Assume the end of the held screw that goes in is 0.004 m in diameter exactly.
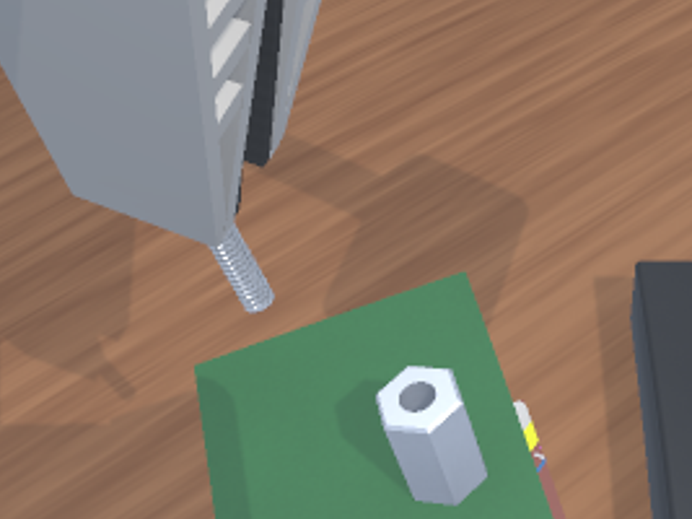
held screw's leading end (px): [260, 302]
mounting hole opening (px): [417, 396]
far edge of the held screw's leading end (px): [257, 294]
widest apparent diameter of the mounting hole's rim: 39 px
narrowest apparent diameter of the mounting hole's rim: 29 px
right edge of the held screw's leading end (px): [274, 294]
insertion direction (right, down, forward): [0.36, 0.56, 0.74]
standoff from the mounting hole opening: 3 mm
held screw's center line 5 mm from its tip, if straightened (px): [245, 273]
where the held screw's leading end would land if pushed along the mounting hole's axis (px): [268, 319]
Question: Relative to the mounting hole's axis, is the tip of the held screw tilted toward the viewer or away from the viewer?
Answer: toward
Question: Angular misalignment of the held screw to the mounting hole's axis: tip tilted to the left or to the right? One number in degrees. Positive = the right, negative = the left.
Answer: 3.0
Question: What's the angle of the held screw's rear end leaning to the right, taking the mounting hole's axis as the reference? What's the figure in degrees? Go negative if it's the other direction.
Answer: -3.0
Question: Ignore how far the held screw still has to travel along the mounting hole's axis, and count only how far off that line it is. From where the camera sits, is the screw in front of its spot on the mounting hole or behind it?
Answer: behind
